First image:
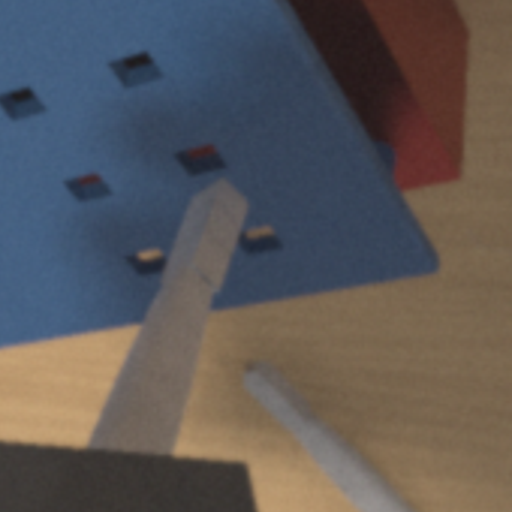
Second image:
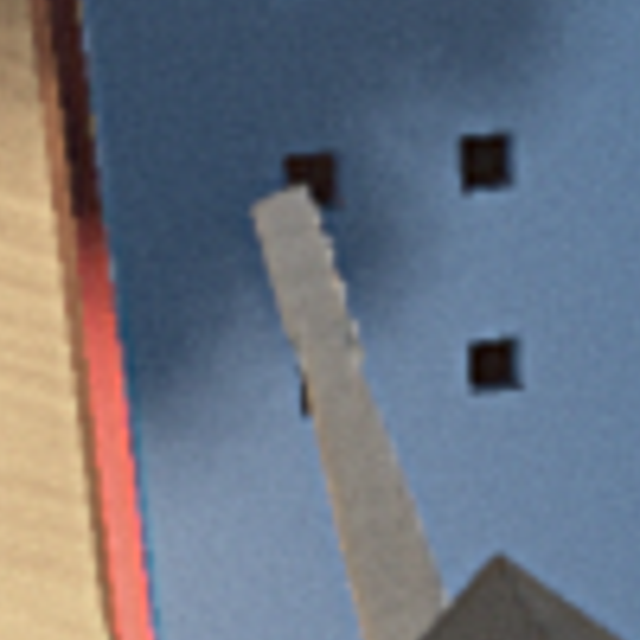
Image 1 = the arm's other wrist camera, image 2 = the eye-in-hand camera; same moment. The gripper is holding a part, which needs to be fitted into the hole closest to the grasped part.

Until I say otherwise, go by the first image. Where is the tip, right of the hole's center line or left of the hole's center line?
right
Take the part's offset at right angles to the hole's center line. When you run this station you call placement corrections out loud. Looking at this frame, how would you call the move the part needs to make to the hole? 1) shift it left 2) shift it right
1
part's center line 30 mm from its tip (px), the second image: [378, 520]
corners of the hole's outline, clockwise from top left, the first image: [172, 153], [211, 143], [228, 167], [189, 176]
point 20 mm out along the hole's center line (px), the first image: [176, 337]
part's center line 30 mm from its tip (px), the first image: [152, 389]
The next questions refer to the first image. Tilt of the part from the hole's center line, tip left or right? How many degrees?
right, 7°
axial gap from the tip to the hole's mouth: 4.6 mm
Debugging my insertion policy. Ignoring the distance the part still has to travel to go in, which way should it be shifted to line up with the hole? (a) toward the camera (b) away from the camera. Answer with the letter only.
b
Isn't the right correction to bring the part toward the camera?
No
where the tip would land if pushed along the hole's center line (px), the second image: [270, 191]
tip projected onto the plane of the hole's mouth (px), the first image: [229, 151]
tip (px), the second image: [284, 204]
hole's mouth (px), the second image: [313, 182]
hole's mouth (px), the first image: [200, 160]
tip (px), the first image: [224, 190]
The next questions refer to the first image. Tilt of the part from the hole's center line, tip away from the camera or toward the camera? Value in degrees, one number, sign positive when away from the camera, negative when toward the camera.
+20
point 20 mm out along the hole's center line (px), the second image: [389, 246]
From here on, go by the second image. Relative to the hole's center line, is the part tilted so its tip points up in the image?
yes
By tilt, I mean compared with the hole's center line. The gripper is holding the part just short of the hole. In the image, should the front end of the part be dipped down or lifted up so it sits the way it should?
down
